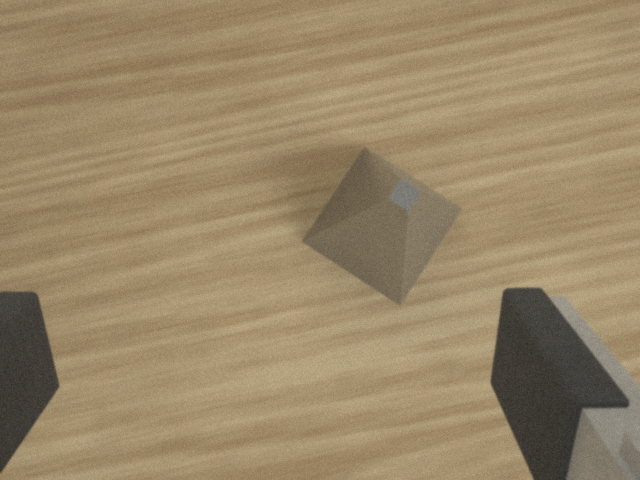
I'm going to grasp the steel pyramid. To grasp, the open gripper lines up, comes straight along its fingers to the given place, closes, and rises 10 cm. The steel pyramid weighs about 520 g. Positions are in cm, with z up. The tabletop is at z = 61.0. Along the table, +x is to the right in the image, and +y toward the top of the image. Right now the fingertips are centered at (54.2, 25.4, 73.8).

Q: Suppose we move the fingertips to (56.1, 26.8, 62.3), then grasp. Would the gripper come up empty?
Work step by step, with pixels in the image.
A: Open fingertips: (235, 287) and (453, 285)
Their height above the table: 1.3 cm
Way in: clear.
The fingers overlap it by 0.9 cm from their tips.
They meet a corner or a slope.
That's too steep for friction to hold.
Answer: Yes.

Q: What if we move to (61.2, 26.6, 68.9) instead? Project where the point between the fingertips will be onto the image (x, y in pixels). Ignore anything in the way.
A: (528, 285)

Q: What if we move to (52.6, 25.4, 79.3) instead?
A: (61, 372)

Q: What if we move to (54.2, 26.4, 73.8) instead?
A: (273, 288)

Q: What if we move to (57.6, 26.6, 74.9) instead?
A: (449, 274)

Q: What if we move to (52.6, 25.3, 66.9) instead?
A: (242, 330)

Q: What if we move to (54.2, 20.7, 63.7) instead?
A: (295, 452)

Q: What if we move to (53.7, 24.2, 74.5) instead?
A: (236, 408)

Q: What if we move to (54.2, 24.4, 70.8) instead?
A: (282, 369)
